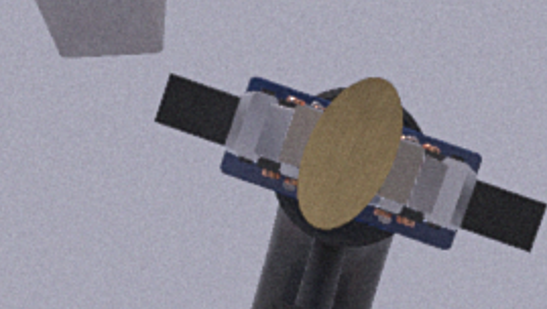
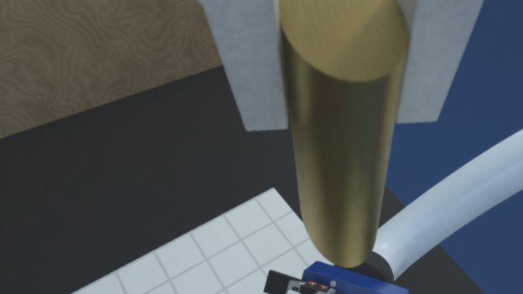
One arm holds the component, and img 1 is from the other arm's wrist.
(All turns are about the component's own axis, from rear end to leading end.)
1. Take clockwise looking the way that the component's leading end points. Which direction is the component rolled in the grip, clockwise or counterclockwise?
counterclockwise

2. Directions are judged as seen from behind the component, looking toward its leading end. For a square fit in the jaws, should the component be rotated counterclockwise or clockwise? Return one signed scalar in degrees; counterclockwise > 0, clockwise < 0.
-7

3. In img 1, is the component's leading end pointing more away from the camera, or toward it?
toward
